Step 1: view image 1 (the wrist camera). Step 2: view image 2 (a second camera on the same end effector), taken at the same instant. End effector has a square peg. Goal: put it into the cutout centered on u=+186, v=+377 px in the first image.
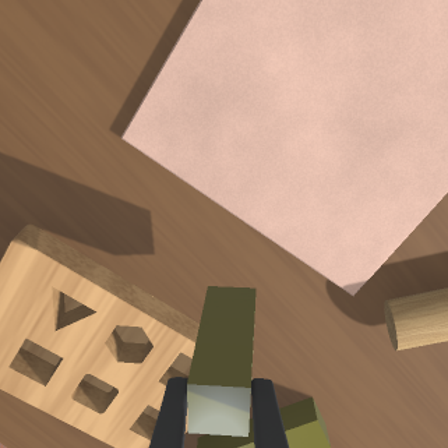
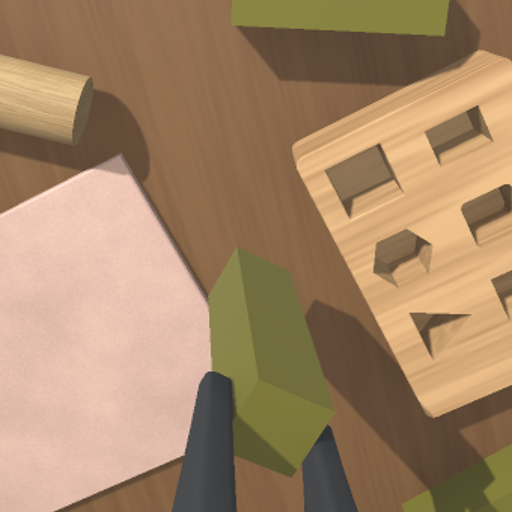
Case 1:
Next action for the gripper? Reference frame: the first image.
Tilt the square peg's back end 4 degrees to the right and 2 degrees nearer to the camera, pivoting on its leading end. Turn it 34 degrees clockwise, as seen from its back end. Move the square peg 16 mm to the left and 42 mm further from the camera. Then guide it straight in.
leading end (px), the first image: x=231, y=308
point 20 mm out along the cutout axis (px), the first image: x=183, y=405
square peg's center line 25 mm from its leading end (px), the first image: x=226, y=343
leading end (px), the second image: x=248, y=283
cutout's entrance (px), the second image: x=365, y=182
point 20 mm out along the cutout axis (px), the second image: x=379, y=206
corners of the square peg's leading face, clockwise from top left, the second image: x=236, y=246, x=289, y=271, x=260, y=319, x=208, y=296
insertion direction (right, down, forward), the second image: [-0.01, -0.28, 0.96]
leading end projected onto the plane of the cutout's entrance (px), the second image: x=248, y=263
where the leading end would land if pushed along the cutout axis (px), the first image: x=231, y=293

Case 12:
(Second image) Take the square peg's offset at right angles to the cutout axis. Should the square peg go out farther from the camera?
No
